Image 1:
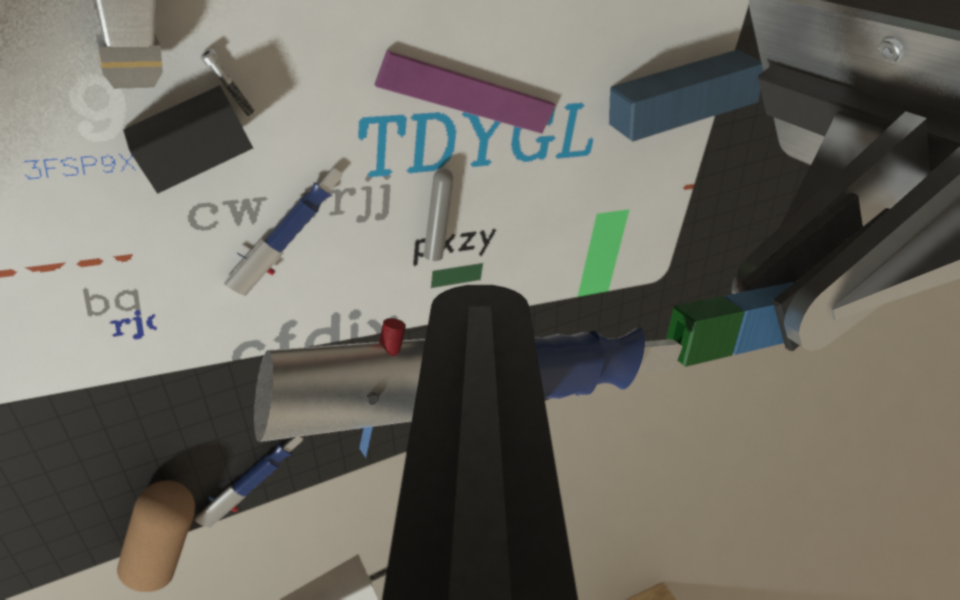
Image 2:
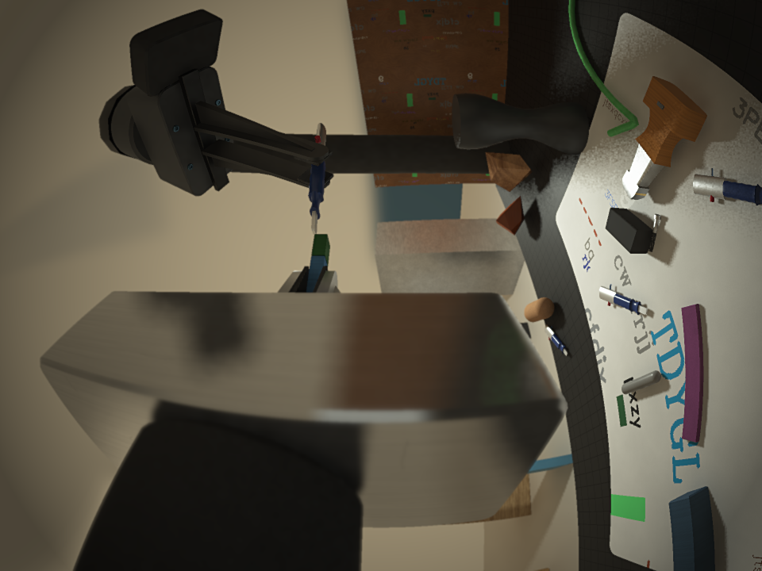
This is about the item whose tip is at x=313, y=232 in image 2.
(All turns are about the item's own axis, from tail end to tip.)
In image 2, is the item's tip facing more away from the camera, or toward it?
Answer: toward

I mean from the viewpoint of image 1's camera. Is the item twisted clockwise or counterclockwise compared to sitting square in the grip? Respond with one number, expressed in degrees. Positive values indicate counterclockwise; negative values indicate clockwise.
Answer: -5

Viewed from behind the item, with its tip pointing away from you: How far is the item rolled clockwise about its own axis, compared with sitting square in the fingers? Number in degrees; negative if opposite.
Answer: 5
